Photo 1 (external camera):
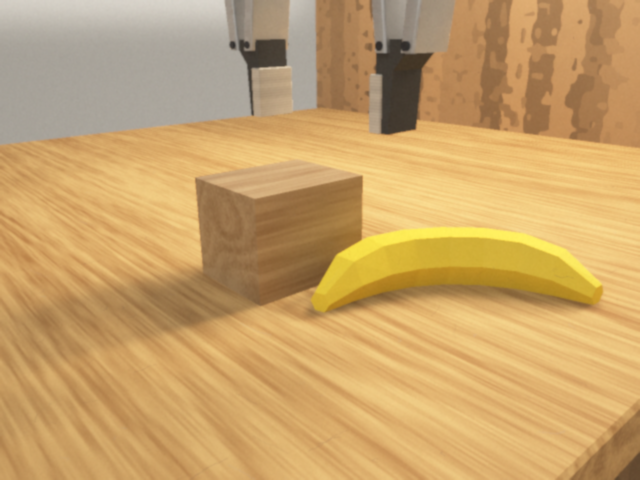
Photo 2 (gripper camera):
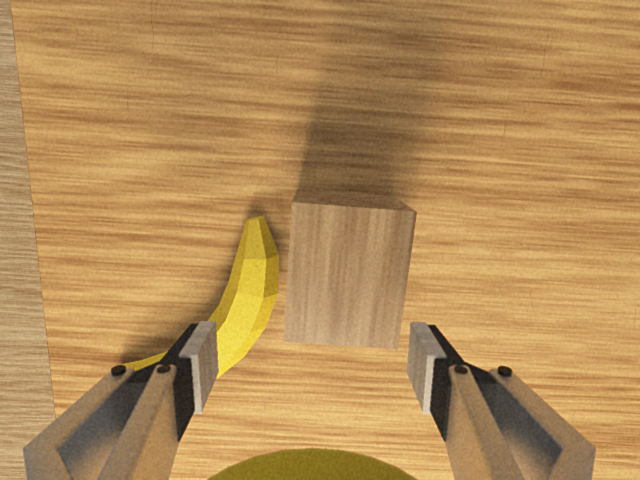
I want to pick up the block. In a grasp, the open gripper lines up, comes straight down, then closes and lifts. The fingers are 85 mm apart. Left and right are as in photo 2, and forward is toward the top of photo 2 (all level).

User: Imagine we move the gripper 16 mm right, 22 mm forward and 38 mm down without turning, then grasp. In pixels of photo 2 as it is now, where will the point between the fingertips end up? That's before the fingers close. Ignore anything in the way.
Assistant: (344, 273)

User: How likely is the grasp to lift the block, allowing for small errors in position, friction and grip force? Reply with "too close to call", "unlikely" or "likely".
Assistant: likely

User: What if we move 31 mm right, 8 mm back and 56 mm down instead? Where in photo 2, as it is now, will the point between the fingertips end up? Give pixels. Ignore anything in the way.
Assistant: (366, 311)

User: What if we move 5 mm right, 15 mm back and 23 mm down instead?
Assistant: (323, 351)
